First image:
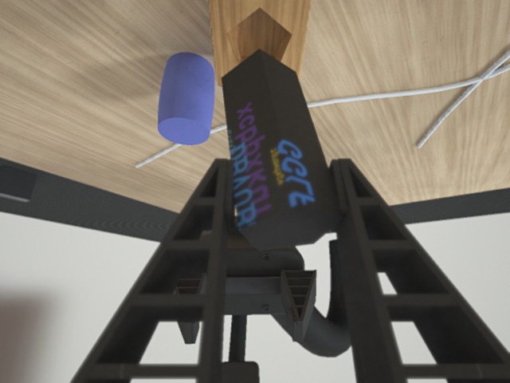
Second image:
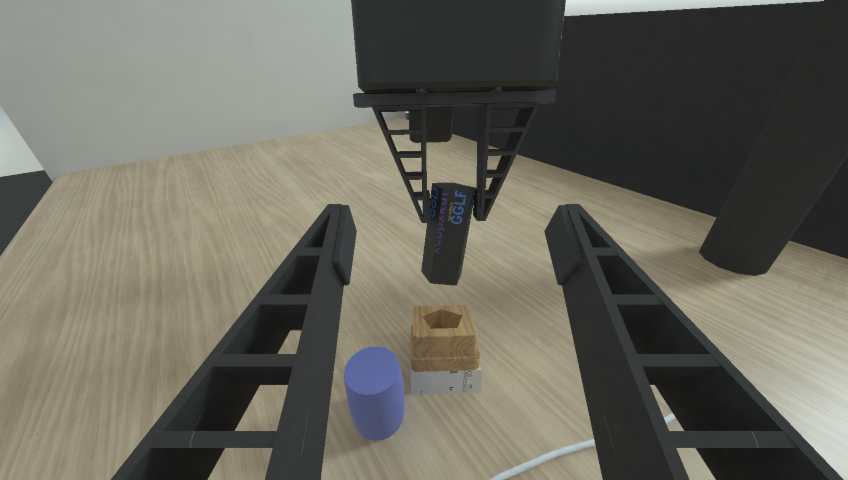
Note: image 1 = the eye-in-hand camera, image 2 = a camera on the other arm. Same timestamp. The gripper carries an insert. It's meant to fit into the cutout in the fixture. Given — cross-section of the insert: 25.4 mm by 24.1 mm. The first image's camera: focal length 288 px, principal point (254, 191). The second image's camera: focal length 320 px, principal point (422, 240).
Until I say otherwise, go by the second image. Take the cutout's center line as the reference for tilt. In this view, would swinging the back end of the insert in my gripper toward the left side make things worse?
No

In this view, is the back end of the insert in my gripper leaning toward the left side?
No

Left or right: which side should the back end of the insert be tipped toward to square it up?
Left

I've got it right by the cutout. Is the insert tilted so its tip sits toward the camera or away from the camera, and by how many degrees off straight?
Tip away from the camera, 5°

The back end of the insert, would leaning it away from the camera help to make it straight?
Yes

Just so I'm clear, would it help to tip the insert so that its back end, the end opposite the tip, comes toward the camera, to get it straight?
No
